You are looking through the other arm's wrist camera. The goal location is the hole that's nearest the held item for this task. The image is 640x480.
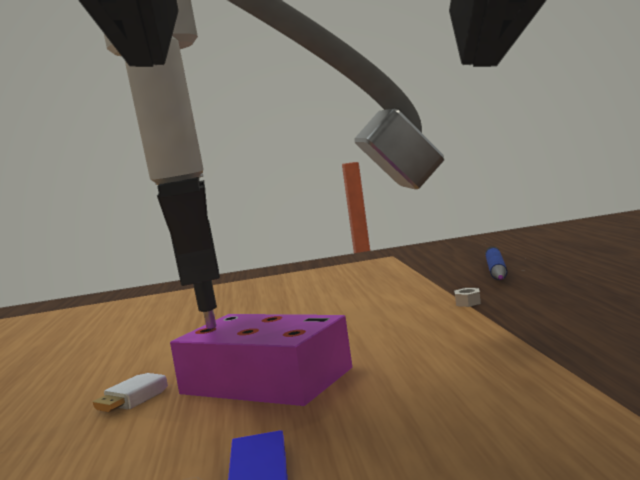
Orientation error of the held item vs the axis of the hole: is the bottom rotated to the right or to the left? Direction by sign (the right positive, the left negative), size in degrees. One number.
2

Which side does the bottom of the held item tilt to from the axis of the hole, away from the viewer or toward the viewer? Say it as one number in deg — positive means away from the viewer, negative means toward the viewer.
2

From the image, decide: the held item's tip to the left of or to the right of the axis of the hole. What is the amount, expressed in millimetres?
right, 3 mm

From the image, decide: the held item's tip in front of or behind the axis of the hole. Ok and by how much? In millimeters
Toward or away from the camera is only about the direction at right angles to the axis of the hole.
in front, 2 mm
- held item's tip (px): (211, 328)
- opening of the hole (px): (205, 330)
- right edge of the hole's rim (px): (211, 329)
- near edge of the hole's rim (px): (205, 332)
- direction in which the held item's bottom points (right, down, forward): [0.16, 0.97, 0.18]
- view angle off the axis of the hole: 76 degrees
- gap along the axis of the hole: 1 mm
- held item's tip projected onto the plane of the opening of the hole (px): (212, 330)
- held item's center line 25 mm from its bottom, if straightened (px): (204, 282)
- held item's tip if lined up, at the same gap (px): (205, 328)
